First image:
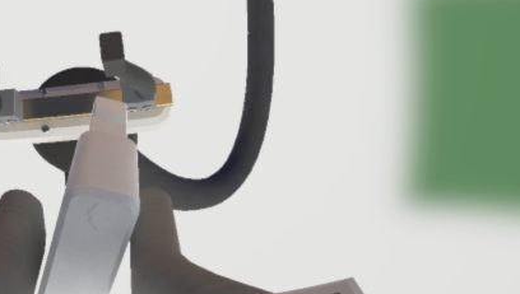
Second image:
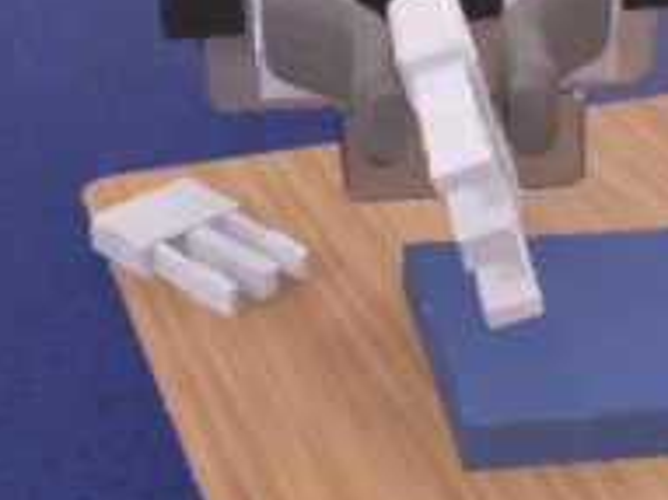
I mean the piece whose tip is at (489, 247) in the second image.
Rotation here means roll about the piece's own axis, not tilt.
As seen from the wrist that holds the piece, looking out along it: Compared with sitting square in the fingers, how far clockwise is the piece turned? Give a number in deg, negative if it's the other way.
17
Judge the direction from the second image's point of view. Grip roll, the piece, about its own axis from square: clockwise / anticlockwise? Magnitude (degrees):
anticlockwise, 17 degrees
